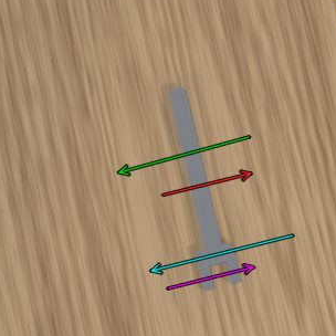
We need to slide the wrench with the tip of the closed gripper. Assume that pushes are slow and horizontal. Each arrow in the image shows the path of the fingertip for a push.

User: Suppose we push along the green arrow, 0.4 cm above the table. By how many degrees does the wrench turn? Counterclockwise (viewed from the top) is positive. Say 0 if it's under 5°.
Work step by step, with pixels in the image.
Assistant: The push goes from (249, 136) to (119, 172).
In the image, it goes mostly left.
The center of mass is at (201, 195).
The push's line passes above the center of mass.
Pushing left, above the center of mass, turns it counterclockwise.
Answer: 46
